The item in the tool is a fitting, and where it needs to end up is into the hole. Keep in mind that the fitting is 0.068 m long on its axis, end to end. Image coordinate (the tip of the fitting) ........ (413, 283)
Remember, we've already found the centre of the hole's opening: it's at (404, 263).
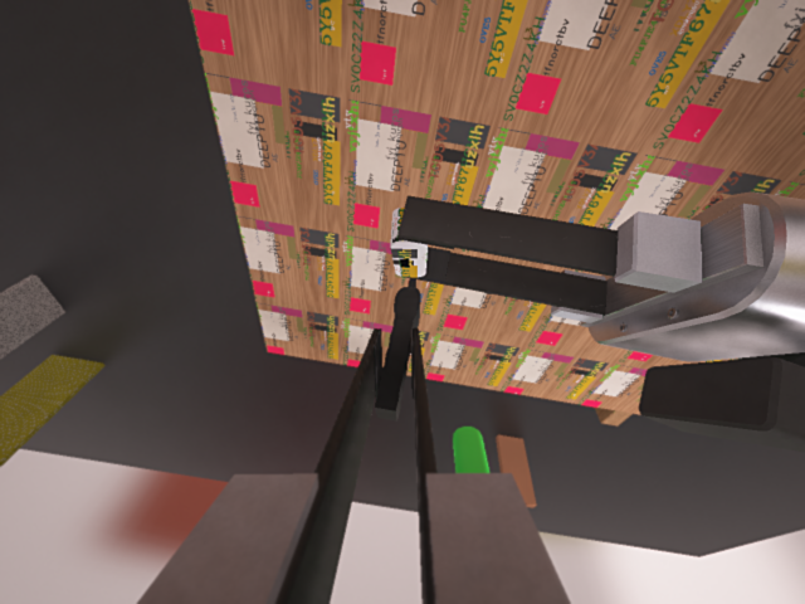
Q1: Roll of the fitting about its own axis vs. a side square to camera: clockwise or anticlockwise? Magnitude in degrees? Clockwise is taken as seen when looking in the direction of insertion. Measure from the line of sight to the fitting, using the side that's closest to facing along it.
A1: Hard to tell from this view: probably between 5° clockwise and 24° anticlockwise. I'd look again from closer, or from another side.
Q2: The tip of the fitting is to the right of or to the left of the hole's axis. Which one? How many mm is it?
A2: right, 5.0 mm
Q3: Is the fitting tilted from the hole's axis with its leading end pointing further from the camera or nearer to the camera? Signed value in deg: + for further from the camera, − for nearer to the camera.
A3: 19
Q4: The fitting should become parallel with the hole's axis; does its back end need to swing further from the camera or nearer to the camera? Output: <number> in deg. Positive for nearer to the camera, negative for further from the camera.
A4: -19
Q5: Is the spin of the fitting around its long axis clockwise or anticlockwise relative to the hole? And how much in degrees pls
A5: Hard to tell from this view: somewhere between 13° clockwise and 16° anticlockwise. I'd look again from closer, or from another side.
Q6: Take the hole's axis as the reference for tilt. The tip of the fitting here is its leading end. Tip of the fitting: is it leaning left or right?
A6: Right.
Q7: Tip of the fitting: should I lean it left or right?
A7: Left.
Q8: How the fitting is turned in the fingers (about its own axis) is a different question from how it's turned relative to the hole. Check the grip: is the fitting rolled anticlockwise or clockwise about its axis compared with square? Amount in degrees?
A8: Can't tell exactly from this view: probably between 26° clockwise and 4° anticlockwise. A closer look or another angle would help.
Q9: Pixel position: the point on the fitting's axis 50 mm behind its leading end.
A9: (395, 372)
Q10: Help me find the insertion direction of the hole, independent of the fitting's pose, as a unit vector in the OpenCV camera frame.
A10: [0.05, -0.96, 0.26]
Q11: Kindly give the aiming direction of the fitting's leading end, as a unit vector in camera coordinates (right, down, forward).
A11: [0.18, -0.81, 0.56]
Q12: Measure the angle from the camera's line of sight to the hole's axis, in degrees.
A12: 68°
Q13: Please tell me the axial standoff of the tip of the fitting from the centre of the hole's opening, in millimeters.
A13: 11.5 mm
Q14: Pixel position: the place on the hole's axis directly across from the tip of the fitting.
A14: (403, 283)
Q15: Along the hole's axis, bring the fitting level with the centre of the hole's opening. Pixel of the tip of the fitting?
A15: (414, 263)
